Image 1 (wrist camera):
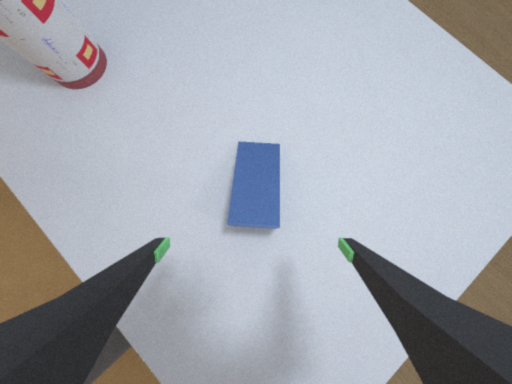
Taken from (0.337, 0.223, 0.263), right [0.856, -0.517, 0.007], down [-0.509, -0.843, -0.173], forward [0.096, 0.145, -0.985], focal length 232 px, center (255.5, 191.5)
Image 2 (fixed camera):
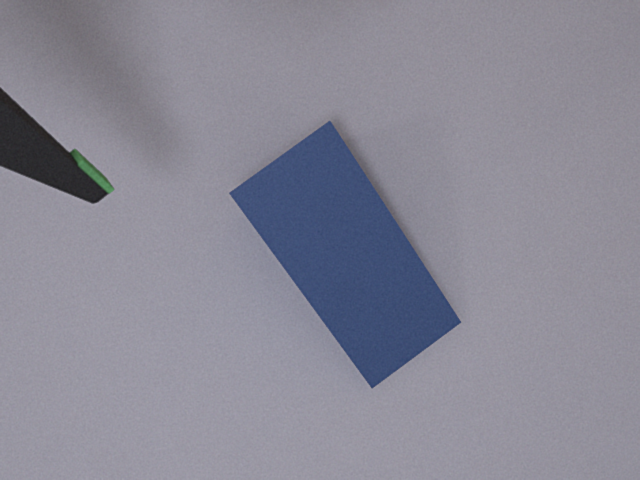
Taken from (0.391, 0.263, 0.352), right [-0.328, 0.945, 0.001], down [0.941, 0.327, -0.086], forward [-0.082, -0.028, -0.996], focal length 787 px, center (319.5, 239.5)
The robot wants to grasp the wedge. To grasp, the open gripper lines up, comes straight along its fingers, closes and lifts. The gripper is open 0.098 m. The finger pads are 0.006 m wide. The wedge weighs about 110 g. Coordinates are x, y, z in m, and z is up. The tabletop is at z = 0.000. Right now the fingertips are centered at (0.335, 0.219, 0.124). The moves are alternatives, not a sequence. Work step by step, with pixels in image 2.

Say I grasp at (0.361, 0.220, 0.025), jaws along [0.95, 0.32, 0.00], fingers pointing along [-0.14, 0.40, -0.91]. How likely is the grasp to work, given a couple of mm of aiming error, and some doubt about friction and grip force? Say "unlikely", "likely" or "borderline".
Open fingertips: (244, 323) and (247, 91)
Their height above the table: 0.025 m
Way in: clear.
The fingers overlap it by 0.017 m from their tips.
They meet a corner or a slope.
That's too steep for friction to hold.
Answer: unlikely

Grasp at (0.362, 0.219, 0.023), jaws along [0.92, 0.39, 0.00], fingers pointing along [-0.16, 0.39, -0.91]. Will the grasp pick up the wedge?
Open fingertips: (238, 94) and (251, 324)
Their height above the table: 0.023 m
Way in: clear.
The fingers overlap it by 0.014 m from their tips.
They meet a corner or a slope.
That's too steep for friction to hold.
Answer: No

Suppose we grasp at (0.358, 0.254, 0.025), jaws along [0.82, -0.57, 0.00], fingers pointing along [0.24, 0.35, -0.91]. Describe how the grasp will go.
Open fingertips: (231, 295) and (419, 157)
Their height above the table: 0.025 m
Way in: clear.
The fingers overlap it by 0.015 m from their tips.
Width at the pads: 0.048 m
Once gripped, the pads press on it head-on.
Weight: about 110 g
Center of mass: (331, 235)
The pads can hold that.
Answer: It's held firmly, and lifts cleanly.

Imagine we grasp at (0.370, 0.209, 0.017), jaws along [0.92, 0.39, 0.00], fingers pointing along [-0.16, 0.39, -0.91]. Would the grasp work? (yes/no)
Open fingertips: (211, 107) and (223, 334)
Their height above the table: 0.017 m
Way in: clear.
Between the pads: nothing. They close 0.007 m to the side of it.
Answer: no
